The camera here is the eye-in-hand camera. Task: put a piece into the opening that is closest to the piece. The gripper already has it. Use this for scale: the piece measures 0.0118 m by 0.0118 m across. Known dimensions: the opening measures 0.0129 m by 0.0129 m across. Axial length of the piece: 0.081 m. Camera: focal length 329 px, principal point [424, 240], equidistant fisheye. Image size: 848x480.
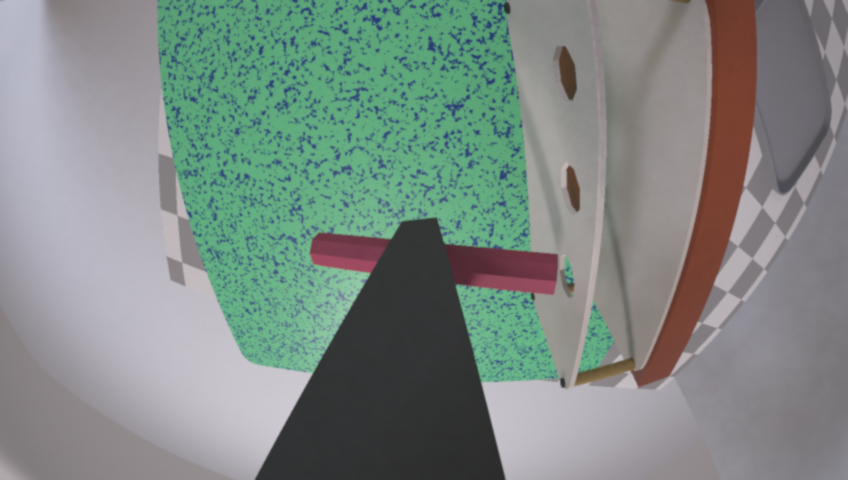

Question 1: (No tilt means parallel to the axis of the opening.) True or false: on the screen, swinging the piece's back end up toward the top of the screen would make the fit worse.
True
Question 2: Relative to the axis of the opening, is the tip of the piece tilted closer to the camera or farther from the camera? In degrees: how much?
Closer, 9 degrees
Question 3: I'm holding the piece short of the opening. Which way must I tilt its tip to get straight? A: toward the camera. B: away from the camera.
B
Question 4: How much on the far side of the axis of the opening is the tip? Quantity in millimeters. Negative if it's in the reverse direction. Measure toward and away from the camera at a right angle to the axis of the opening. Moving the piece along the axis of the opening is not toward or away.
-1
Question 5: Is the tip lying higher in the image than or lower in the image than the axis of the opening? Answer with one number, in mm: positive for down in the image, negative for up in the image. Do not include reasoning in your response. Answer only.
-1
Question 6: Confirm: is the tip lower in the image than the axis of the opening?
No
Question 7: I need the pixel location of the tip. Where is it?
[555, 274]
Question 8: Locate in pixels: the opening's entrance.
[566, 276]
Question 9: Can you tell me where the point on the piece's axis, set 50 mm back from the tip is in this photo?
[397, 258]
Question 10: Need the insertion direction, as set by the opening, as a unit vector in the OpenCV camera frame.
[0.98, -0.17, -0.11]
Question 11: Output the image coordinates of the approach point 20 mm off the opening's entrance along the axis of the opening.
[502, 288]
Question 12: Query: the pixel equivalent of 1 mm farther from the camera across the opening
1.0
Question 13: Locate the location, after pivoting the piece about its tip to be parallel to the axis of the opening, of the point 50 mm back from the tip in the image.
[390, 303]
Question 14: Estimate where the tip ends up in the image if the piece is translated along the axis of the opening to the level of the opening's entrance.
[566, 272]
